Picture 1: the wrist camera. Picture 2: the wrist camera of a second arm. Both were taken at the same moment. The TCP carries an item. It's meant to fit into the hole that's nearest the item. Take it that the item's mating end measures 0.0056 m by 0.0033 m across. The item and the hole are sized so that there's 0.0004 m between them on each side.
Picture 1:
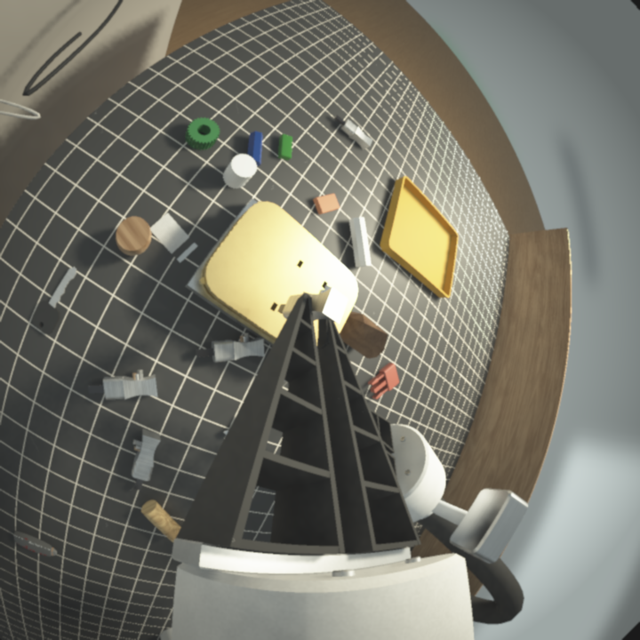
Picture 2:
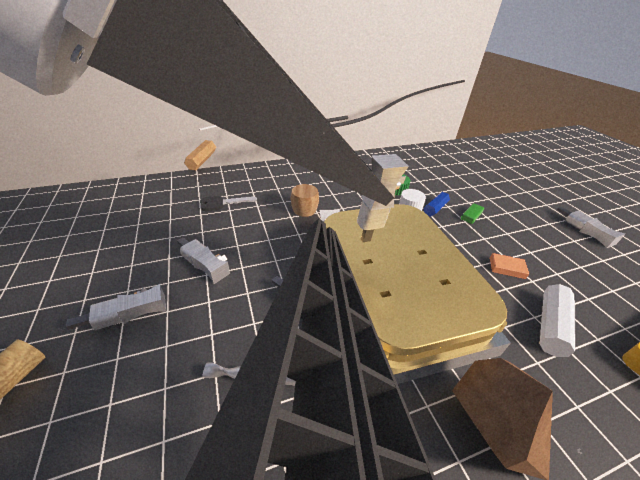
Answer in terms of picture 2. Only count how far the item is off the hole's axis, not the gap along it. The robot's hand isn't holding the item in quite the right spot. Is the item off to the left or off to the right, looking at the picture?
It's off to the left.
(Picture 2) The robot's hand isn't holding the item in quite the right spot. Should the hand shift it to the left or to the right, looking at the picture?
It should shift it to the right.
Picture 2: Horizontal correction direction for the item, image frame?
right
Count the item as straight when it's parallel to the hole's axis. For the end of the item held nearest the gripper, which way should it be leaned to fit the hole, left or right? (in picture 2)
left
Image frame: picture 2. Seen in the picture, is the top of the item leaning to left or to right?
right
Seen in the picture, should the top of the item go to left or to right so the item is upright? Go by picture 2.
left
